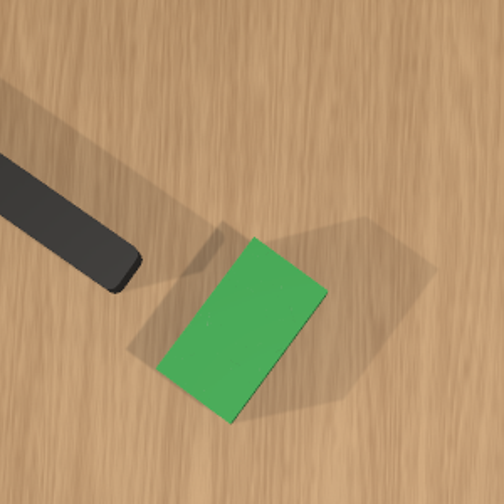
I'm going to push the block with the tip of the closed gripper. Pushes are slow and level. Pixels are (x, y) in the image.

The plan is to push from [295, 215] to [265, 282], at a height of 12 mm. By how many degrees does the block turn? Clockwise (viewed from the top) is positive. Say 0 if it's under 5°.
0
